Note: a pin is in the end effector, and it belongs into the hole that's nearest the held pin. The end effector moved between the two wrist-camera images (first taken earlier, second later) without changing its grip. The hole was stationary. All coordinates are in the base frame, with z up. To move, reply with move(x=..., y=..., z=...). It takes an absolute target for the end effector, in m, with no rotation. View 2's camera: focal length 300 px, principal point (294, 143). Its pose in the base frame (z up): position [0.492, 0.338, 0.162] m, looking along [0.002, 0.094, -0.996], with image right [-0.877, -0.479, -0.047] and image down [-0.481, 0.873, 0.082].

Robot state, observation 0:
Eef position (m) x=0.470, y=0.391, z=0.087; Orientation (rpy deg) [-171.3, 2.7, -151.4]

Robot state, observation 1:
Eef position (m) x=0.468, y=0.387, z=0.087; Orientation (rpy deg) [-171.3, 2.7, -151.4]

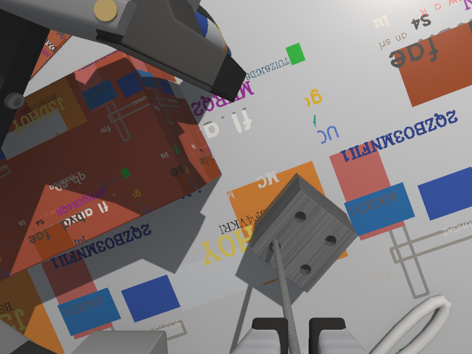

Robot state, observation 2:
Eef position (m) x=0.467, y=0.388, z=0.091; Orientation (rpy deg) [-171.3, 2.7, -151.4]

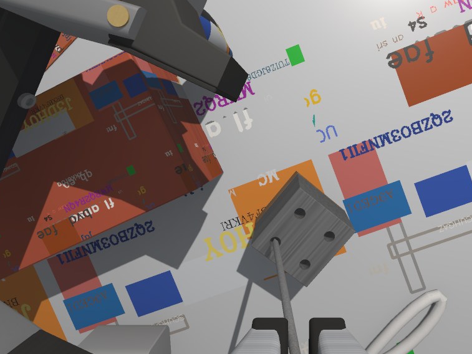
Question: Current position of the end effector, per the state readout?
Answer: x=0.467, y=0.388, z=0.091
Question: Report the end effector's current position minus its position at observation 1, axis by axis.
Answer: x=-0.001, y=0.001, z=0.004
